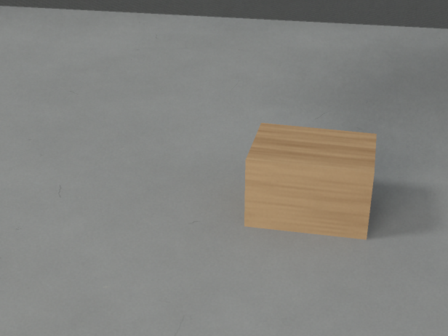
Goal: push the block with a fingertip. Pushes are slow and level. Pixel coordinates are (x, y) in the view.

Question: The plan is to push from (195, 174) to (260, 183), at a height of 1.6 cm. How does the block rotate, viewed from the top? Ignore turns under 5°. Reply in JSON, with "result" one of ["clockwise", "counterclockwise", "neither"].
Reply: {"result": "counterclockwise"}
